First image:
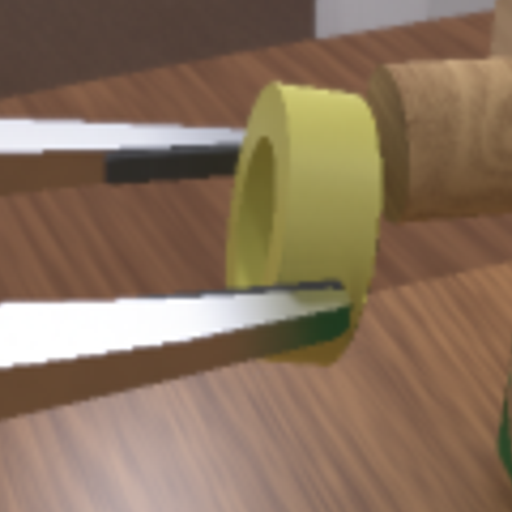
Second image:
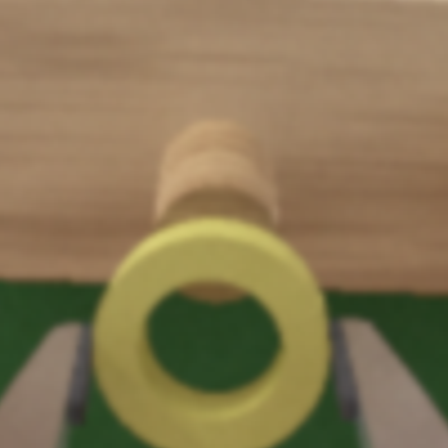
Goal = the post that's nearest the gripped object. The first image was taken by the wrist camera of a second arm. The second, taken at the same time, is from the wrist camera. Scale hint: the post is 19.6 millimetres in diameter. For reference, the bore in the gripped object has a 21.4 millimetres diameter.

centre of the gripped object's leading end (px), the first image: (338, 230)
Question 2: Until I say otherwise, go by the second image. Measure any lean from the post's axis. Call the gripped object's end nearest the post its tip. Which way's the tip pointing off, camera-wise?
Away from the camera.
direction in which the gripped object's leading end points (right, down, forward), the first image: [0.97, 0.10, 0.21]
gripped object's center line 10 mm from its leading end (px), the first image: (261, 221)
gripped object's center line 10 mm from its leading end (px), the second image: (210, 349)
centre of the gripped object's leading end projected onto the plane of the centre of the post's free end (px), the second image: (214, 312)
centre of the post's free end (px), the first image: (386, 144)
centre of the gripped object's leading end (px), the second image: (214, 329)
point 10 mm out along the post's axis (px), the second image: (216, 272)
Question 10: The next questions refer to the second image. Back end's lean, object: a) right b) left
b
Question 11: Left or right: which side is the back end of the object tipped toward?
Left
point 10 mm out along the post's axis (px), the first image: (306, 150)
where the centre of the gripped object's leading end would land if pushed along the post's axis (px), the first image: (380, 226)
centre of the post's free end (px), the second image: (216, 244)
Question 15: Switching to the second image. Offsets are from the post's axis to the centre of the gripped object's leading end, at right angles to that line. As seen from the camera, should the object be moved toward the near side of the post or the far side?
near
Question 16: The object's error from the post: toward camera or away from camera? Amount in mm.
Away from camera, 11.8 mm.
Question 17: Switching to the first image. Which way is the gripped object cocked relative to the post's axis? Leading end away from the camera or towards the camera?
away
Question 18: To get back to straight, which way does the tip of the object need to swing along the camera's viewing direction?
Toward the camera
